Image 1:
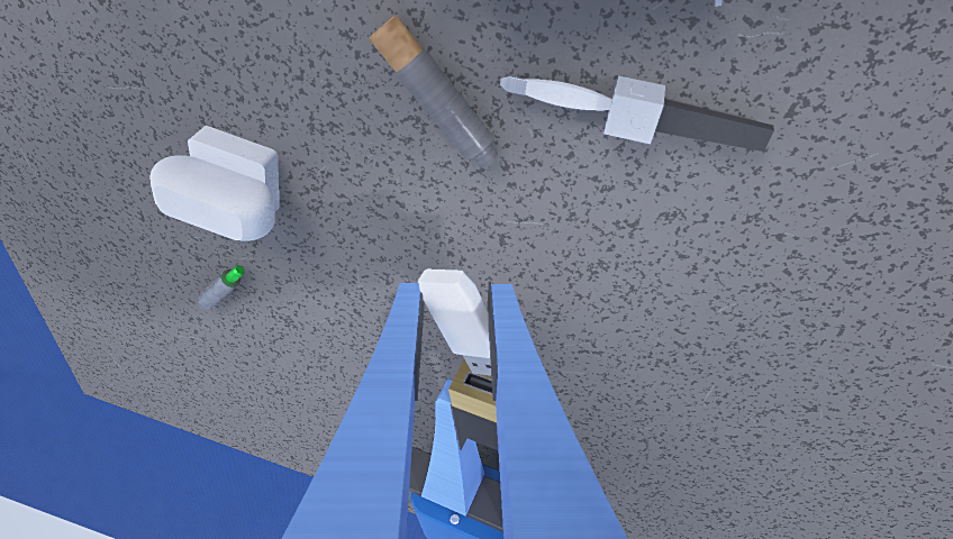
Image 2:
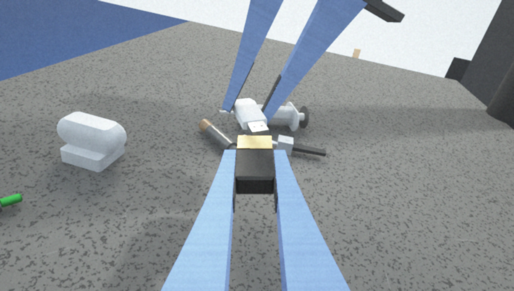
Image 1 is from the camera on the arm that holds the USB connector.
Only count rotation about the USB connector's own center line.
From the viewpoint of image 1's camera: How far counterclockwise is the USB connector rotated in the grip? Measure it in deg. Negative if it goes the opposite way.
-26
